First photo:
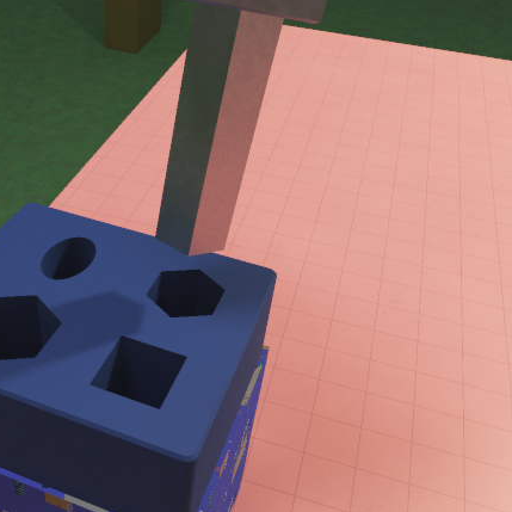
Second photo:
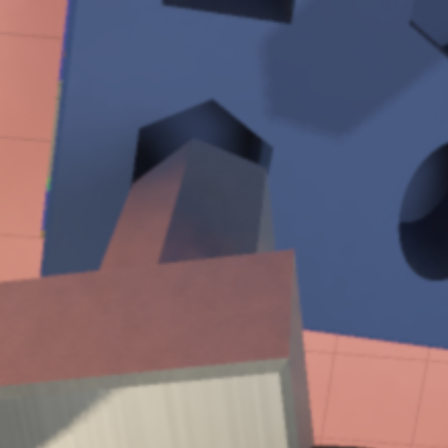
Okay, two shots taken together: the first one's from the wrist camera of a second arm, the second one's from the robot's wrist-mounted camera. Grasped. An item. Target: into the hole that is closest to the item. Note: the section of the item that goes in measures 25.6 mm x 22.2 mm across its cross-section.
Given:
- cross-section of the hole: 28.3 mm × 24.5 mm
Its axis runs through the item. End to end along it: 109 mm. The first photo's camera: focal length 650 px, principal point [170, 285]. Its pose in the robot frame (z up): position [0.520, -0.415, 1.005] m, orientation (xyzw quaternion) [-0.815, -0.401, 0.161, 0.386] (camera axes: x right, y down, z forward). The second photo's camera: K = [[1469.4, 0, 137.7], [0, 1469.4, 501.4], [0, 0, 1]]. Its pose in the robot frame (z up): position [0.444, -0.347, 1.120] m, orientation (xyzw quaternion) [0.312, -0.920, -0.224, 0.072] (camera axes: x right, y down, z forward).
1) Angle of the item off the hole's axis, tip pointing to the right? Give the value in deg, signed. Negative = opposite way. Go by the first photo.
-6.0

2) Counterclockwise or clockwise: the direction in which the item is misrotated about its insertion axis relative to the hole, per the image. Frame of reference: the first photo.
counterclockwise

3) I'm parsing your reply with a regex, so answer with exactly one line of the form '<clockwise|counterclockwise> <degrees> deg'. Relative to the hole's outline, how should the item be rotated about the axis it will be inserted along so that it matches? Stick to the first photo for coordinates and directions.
clockwise 16.7 deg

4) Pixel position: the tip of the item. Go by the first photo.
[190, 232]

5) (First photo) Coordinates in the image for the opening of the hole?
[185, 292]

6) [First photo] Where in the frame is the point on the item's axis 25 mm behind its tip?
[205, 165]

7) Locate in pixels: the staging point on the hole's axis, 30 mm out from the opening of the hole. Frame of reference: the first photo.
[191, 222]

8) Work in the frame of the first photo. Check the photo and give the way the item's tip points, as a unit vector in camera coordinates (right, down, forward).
[-0.15, 0.75, 0.65]

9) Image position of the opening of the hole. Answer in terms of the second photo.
[200, 176]

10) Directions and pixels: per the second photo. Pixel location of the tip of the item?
[204, 214]

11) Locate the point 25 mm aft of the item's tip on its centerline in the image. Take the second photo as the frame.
[192, 264]

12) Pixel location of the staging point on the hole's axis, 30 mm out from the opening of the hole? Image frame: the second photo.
[205, 224]

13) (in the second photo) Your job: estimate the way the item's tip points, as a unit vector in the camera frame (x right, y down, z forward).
[0.11, -0.48, 0.87]

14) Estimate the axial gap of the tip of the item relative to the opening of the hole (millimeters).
26.4

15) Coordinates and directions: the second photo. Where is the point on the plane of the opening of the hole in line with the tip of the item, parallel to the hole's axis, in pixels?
[199, 172]

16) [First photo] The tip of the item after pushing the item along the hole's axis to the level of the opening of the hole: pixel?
[185, 293]
